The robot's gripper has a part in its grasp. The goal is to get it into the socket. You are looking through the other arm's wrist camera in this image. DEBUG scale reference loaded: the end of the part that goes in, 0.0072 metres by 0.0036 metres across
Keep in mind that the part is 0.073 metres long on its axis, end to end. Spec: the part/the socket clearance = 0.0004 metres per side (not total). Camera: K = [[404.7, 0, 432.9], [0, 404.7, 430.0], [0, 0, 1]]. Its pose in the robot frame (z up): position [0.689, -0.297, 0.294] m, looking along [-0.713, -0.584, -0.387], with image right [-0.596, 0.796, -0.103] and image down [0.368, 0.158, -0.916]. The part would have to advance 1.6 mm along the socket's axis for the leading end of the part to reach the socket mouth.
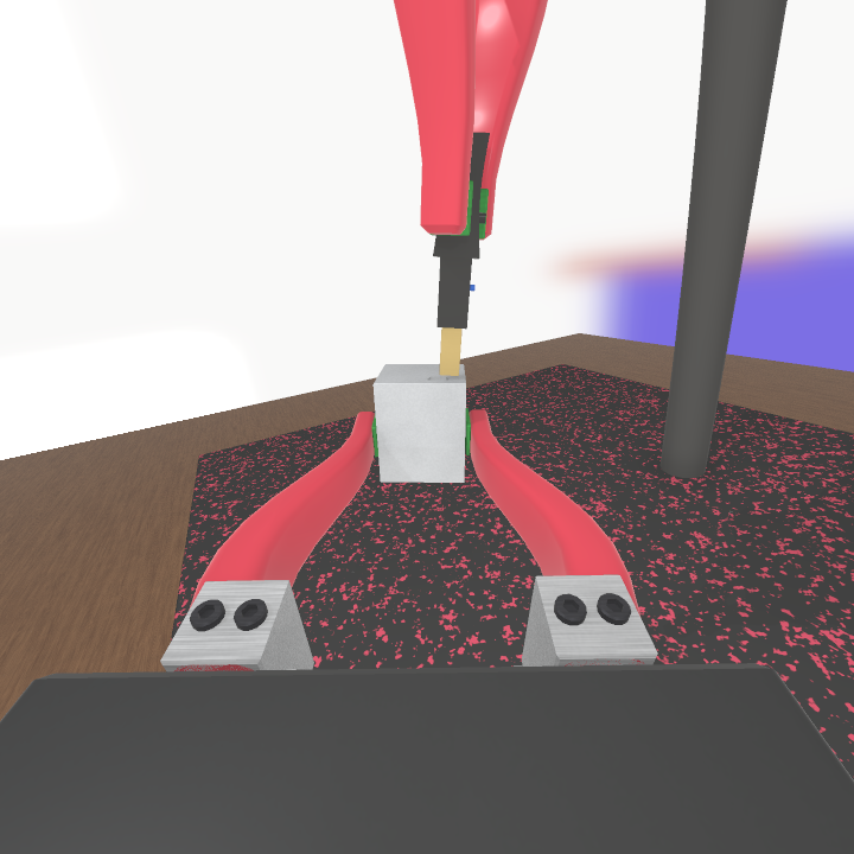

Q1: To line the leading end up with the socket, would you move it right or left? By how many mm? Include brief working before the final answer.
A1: Leading end at [449, 374], socket at [438, 378]
Gap along the axis ≈ 1.6 mm
Pushed straight in, it lands at [449, 378]
Its miss has a component of 10.9 px right
Scale that way ≈ 2.71 px/mm
Offset = 10.9 / 2.71 = 4.0 mm
So: left, 4.0 mm
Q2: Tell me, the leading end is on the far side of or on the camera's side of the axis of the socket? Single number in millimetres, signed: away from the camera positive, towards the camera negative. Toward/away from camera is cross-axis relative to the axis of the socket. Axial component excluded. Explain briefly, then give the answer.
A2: Leading end at [449, 374], socket at [438, 378]
Gap along the axis ≈ 1.6 mm
Pushed straight in, it lands at [449, 378]
Its miss has a component of 0.5 px towards the camera
Scale that way ≈ 0.76 px/mm
Offset = 0.5 / 0.76 = 0.7 mm
So: -0.7
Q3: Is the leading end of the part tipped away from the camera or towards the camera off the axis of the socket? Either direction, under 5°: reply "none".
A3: none
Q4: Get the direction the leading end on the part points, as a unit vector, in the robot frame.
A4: [0.10, -0.11, -0.99]
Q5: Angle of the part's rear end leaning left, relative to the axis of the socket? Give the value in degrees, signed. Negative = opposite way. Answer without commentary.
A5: -3
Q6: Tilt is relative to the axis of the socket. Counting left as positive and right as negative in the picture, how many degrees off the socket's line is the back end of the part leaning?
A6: -3°
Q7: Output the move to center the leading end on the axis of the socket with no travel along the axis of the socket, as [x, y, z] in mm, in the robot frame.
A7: [1.8, -3.6, 0.4]
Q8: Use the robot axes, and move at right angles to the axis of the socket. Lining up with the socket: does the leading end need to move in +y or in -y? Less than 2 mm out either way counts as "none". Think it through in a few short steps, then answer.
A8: Move right ≈ -4.0 mm, along [-0.58, 0.81, -0.09]
Move away from the camera ≈ 0.6 mm, along [-0.81, -0.58, 0.01]
y: -4.0 × 0.81 + 0.6 × -0.58 = -3.6 mm
So: -y
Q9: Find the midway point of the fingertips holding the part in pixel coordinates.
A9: [457, 236]
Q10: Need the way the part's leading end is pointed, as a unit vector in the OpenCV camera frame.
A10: [-0.05, 0.93, 0.37]
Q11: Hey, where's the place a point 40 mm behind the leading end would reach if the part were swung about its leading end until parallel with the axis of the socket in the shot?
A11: [449, 255]
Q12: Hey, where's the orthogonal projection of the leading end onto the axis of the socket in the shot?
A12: [438, 374]
